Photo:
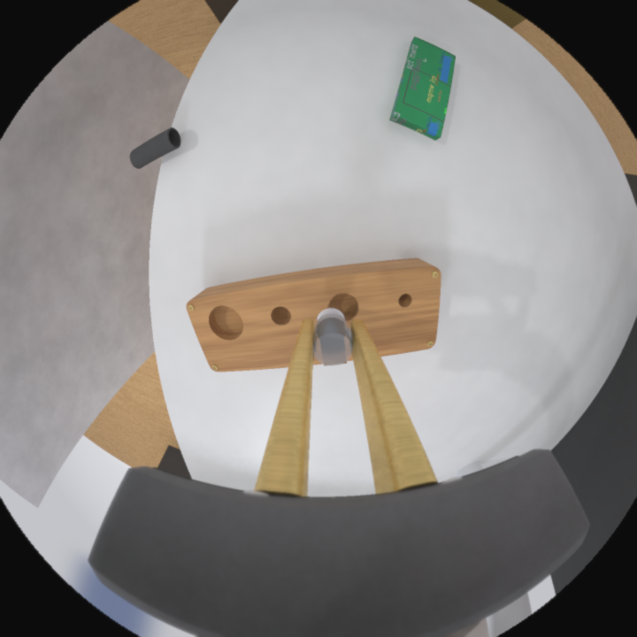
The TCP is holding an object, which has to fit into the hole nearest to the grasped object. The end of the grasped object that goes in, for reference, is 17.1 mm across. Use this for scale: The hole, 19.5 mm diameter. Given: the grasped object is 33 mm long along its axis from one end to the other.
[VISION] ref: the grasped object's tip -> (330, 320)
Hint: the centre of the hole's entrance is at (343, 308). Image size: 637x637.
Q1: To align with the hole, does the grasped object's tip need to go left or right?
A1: Right
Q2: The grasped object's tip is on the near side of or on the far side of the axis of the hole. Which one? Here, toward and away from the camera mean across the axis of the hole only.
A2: Far side
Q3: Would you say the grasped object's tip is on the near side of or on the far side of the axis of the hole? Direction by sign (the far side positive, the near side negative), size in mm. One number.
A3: 3
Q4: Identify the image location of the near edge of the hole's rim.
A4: (341, 294)
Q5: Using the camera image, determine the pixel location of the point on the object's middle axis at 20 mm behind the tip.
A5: (331, 336)
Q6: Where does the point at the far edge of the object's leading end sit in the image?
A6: (332, 332)
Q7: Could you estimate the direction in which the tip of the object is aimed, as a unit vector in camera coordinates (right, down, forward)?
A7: [0.02, -0.43, 0.90]
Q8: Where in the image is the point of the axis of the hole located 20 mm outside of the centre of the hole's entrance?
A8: (346, 321)
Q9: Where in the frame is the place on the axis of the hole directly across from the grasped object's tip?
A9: (345, 314)
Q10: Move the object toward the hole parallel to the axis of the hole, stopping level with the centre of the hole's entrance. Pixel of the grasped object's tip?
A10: (330, 314)
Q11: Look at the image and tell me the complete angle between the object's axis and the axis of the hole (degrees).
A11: 0.4
